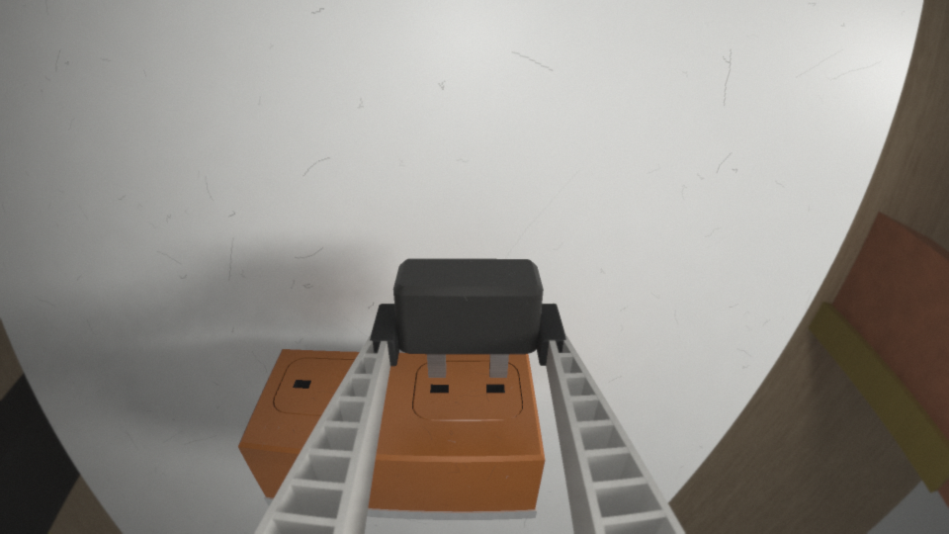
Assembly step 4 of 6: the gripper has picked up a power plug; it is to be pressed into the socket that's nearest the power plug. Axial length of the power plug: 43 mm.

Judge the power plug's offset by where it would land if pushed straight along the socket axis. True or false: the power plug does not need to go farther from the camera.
False

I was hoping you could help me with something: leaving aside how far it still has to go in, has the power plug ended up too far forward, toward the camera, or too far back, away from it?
forward
